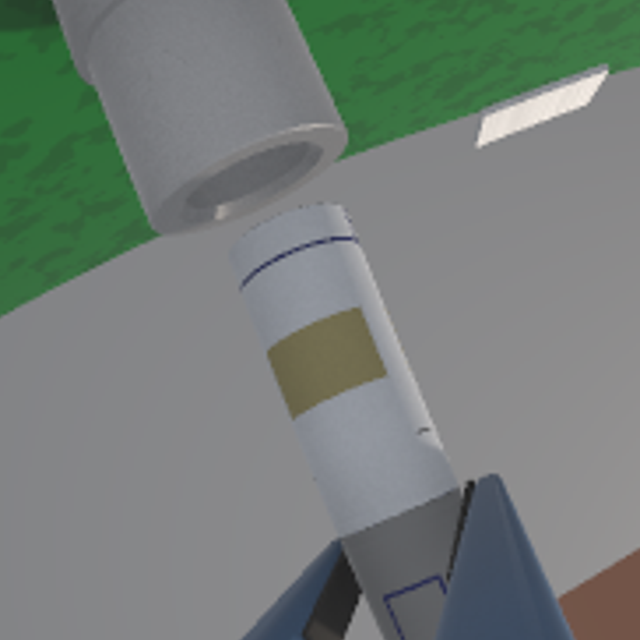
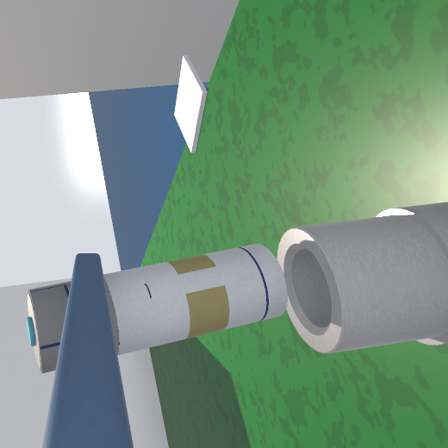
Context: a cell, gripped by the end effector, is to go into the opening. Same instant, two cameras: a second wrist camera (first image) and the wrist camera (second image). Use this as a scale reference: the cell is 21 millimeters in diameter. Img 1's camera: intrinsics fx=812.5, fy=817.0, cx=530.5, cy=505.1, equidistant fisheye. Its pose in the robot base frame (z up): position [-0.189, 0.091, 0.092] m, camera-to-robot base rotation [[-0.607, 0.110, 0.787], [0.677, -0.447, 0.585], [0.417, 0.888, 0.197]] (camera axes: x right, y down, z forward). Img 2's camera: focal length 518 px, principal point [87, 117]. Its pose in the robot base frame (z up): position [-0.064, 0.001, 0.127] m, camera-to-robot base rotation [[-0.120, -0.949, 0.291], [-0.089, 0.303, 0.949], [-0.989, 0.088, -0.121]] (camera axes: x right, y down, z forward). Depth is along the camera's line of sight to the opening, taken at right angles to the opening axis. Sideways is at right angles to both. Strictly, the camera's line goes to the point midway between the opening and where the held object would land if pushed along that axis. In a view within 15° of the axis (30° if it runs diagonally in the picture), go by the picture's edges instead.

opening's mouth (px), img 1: [251, 183]
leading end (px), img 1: [287, 233]
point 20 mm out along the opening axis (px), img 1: [300, 292]
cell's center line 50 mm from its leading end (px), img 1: [399, 514]
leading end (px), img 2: [266, 279]
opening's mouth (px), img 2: [305, 288]
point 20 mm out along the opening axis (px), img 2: [239, 297]
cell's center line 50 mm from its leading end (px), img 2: [105, 314]
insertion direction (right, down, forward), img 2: [0.99, -0.09, 0.12]
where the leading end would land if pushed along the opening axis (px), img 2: [295, 275]
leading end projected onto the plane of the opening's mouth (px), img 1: [265, 186]
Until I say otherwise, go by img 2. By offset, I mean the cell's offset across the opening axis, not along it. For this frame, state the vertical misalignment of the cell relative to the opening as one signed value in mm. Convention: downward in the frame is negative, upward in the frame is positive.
+3.9 mm
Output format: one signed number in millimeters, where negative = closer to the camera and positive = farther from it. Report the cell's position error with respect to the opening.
4.0
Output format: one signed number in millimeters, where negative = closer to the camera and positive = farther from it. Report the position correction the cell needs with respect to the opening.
-4.0
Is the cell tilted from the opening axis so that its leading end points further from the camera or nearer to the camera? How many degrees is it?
further, 6°
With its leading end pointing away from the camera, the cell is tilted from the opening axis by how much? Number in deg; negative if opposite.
6
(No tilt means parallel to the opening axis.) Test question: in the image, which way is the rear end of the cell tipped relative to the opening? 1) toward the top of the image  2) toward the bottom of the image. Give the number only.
2
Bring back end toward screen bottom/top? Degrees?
Toward screen top, 4°
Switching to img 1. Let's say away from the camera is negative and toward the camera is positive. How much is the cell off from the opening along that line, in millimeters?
-5.2 mm
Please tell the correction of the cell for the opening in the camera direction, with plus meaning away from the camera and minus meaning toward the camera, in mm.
-5.2 mm
